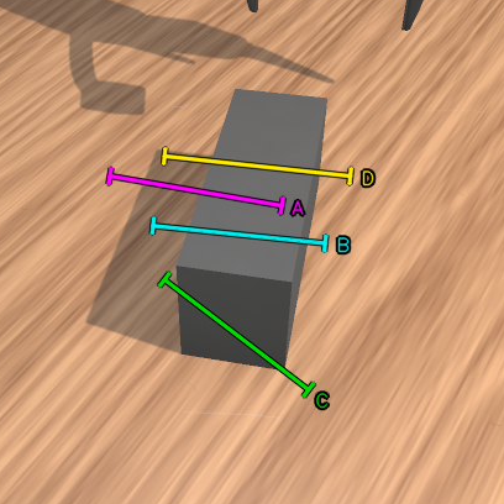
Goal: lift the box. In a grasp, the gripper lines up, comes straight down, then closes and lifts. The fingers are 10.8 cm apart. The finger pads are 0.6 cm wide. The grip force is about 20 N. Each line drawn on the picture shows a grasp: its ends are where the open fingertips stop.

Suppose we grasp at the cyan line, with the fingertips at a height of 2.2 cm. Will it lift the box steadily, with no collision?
Yes.
